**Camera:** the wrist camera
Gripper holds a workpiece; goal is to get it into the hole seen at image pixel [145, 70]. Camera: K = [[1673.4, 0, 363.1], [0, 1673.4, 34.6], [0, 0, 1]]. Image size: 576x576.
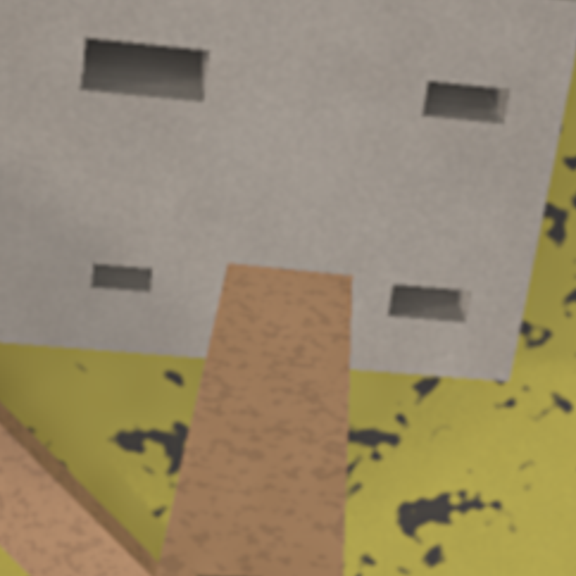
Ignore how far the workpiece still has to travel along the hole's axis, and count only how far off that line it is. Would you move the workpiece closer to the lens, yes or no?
Yes
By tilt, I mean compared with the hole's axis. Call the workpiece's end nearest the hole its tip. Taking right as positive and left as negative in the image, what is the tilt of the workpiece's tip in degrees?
6°
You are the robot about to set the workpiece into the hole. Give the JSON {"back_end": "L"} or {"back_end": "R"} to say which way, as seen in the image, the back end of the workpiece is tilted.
{"back_end": "L"}
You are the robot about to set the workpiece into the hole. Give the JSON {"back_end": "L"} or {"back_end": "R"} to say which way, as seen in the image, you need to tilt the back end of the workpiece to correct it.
{"back_end": "R"}
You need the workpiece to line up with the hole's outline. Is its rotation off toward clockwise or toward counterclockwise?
It's off toward counterclockwise.
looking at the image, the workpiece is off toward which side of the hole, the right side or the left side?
the right side
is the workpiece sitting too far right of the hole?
yes
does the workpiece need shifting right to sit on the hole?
no
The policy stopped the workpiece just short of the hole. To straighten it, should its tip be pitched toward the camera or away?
Its tip should be pitched toward the camera.
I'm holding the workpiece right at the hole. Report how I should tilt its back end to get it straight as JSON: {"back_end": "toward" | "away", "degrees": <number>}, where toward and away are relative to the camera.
{"back_end": "away", "degrees": 7}
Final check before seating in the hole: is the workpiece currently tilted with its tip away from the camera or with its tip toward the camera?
It is tilted with its tip 7° away from the camera.
